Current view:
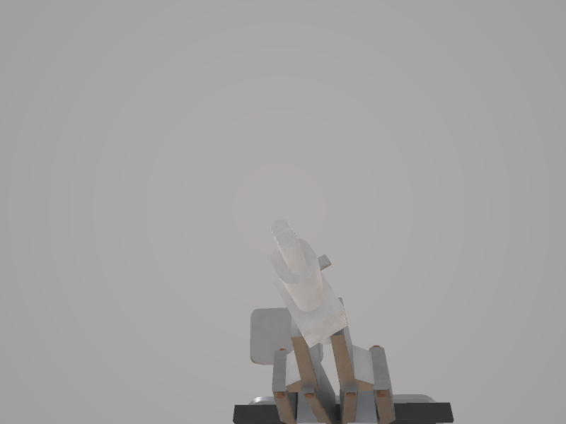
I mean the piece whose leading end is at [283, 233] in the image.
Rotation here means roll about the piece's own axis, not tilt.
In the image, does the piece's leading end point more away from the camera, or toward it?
toward

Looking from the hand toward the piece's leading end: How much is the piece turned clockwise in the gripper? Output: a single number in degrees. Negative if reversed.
28

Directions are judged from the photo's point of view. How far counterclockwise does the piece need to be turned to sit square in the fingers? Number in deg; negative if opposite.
-28
